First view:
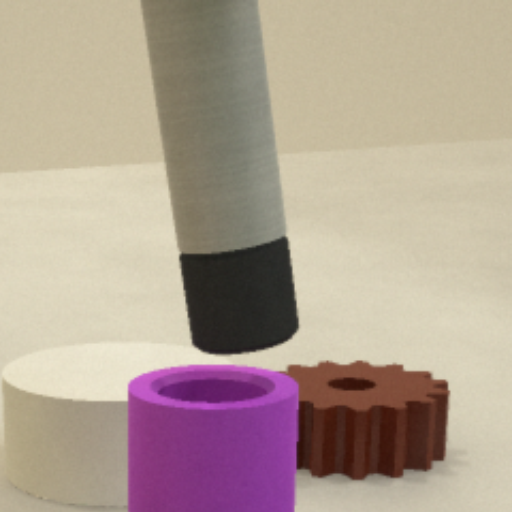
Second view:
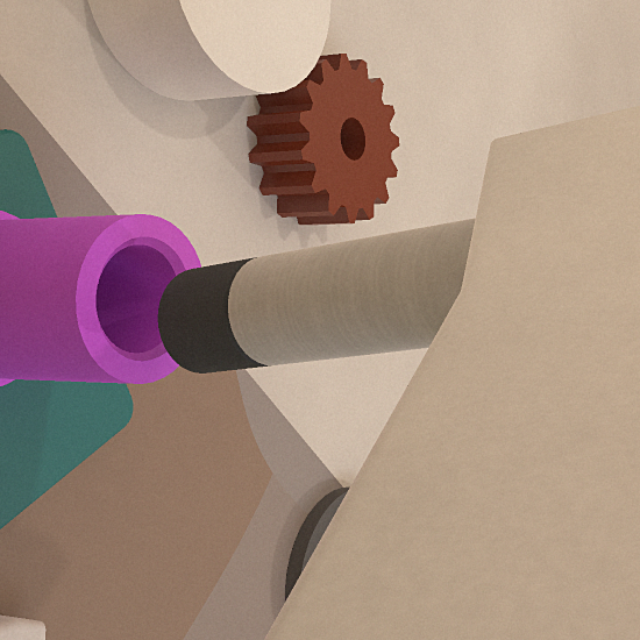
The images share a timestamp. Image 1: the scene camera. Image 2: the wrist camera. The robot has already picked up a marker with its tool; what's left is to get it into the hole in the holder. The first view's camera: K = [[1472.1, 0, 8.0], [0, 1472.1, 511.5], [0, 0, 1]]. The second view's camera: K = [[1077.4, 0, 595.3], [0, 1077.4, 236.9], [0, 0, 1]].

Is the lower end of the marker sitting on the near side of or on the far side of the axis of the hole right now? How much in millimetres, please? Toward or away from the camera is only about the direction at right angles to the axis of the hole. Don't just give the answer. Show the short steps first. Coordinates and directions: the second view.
The second view: leading end at [196, 321], hole at [145, 298]
The first view: leading end at [246, 341], hole at [212, 385]
Let g be the gap along the axis, d the offset away from the second view's camera, and s the offset downward in the second view
s ≈ 3.2 mm
In the second view it looks 6.9 mm out along the axis: 0.71 g + 0.71 d - 0.01 s = 6.9
In the first view it looks 6.3 mm out along the axis: 0.96 g + 0.2 d - 0.18 s = 6.3
Solving: g = 6.5 mm, d = 3.3 mm
Answer: Far side, 3.3 mm
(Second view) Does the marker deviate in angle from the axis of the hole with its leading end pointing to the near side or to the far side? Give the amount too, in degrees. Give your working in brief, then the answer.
Leading end at [196, 321]
30 mm back along its center line: [357, 297]
If it were straight, that would be at [372, 322]
The difference has a component of 13.8 px to the near side
At about 4.35 px/mm, that's 13.8 / 4.35 = 3.2 mm
Its tail end leans asin(3.2 / 30) = 6° that way, so its leading end points to the far side
Answer: Far side, 6°
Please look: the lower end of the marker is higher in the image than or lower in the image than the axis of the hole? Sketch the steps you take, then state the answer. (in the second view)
Leading end at [196, 321], hole at [145, 298]
Gap along the axis ≈ 6.4 mm
Pushed straight in, it lands at [162, 321]
Its miss has a component of 22.3 px toward the bottom of the picture
Scale that way ≈ 6.91 px/mm
Offset = 22.3 / 6.91 = 3.2 mm
Answer: Lower
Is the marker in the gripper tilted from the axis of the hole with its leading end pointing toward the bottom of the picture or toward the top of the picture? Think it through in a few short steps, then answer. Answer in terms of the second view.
Leading end at [196, 321]
30 mm back along its center line: [357, 297]
If it were straight, that would be at [372, 322]
The difference has a component of 24.9 px toward the top of the picture
At about 7.57 px/mm, that's 24.9 / 7.57 = 3.3 mm
Its tail end leans asin(3.3 / 30) = 6° that way, so its leading end points toward the bottom of the picture
Answer: Down
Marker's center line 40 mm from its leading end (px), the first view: [205, 51]
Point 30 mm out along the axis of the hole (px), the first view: [215, 172]
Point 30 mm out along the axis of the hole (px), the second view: [318, 298]
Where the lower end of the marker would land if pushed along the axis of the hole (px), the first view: [245, 385]
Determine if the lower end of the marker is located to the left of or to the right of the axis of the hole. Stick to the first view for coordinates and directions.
Right
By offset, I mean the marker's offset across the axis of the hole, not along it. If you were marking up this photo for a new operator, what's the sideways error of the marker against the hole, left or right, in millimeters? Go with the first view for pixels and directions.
Right, 4.7 mm
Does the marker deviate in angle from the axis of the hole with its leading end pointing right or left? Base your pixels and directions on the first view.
Right
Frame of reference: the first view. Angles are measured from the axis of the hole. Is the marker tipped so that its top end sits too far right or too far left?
left
